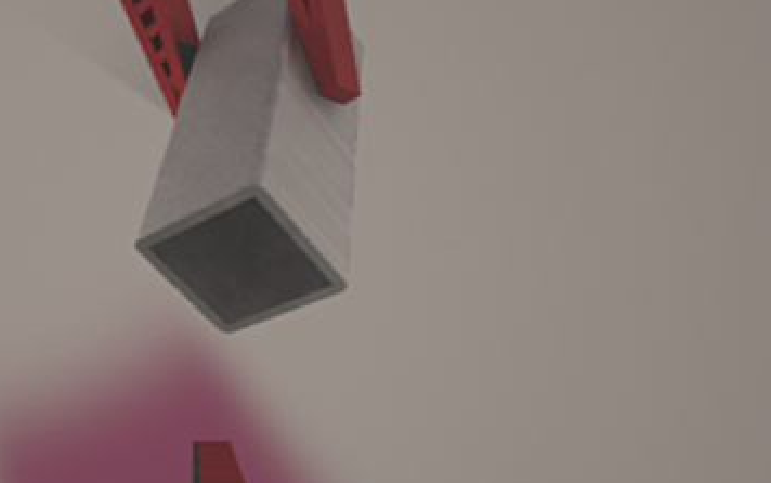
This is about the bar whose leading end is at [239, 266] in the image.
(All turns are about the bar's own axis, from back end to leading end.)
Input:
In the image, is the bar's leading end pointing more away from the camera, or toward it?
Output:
Toward
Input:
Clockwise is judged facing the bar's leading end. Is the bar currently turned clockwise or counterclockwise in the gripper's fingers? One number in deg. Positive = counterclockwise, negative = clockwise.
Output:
-4
